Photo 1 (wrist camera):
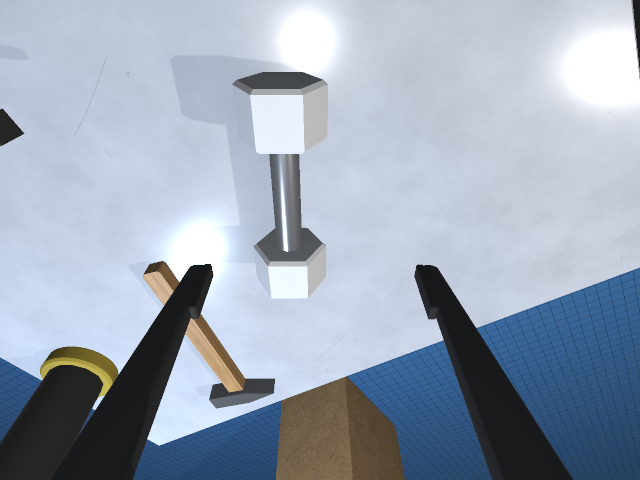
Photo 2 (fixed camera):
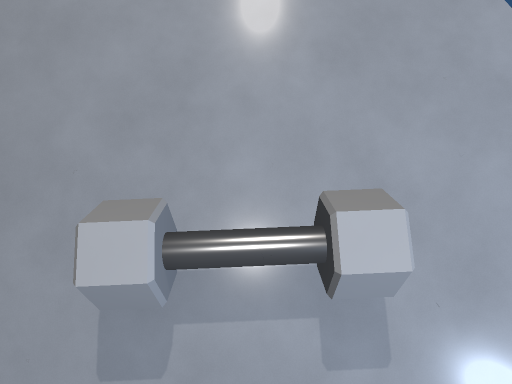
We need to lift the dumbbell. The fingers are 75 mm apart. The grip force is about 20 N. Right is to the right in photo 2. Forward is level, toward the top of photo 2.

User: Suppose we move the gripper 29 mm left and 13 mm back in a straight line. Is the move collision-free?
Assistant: Yes.
